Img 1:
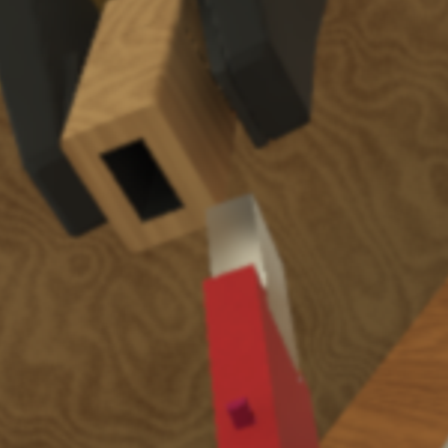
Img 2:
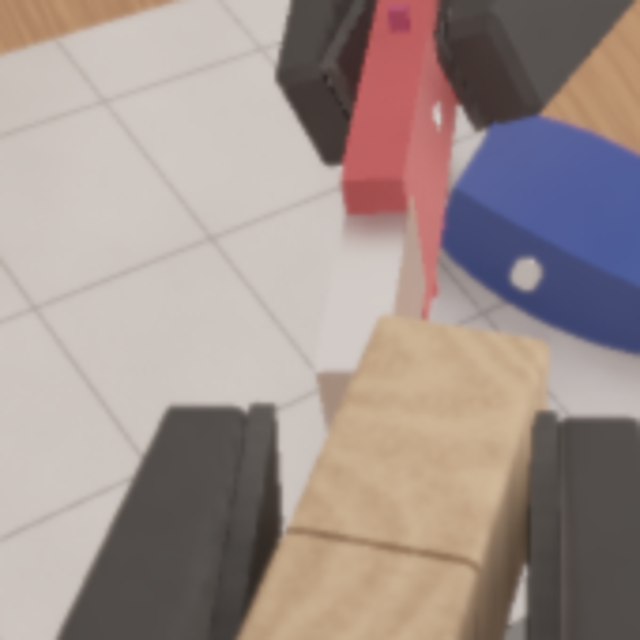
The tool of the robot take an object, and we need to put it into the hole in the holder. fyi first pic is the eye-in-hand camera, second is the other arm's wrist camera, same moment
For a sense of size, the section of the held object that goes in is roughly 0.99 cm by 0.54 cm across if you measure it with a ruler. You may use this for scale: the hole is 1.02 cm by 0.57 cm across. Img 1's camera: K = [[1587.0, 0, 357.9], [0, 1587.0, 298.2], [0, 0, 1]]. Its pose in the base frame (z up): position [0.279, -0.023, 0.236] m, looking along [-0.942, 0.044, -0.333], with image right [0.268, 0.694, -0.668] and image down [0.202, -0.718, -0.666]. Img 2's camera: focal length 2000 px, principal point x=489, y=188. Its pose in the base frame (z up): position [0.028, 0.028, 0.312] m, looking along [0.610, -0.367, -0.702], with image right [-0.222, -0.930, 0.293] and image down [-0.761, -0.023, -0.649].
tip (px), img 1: x=243, y=234
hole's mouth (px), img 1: x=142, y=181
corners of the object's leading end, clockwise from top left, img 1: x=206, y=208, x=251, y=193, x=279, y=260, x=236, y=275
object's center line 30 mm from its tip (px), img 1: x=266, y=399
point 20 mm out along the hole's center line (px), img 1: x=116, y=287
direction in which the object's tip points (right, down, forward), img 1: [-0.13, -0.55, 0.82]
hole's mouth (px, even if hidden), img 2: x=461, y=417
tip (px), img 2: x=357, y=418
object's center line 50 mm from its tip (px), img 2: x=417, y=70
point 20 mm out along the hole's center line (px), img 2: x=521, y=249
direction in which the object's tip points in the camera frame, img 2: [-0.06, 0.58, -0.81]
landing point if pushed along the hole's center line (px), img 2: x=334, y=472
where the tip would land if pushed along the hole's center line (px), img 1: x=248, y=204
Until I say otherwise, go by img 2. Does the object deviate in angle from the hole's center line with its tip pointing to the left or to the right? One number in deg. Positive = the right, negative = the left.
8.9
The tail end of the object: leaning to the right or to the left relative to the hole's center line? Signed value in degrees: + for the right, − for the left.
-8.9
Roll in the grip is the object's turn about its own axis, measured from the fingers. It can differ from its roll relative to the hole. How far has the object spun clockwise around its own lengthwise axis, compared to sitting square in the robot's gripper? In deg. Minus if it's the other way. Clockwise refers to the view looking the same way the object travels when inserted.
-19.4
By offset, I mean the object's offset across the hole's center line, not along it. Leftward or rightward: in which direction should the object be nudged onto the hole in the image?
Rightward
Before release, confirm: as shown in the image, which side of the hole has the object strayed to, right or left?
Left
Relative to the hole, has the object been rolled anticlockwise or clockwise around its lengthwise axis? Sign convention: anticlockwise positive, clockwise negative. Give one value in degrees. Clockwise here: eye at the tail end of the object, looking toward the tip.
-6.6
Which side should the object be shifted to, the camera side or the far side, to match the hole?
The camera side, 9.8 mm.
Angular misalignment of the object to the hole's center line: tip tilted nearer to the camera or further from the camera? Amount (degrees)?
nearer, 3.2°
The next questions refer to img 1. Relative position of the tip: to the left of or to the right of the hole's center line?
right
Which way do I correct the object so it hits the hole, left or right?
left
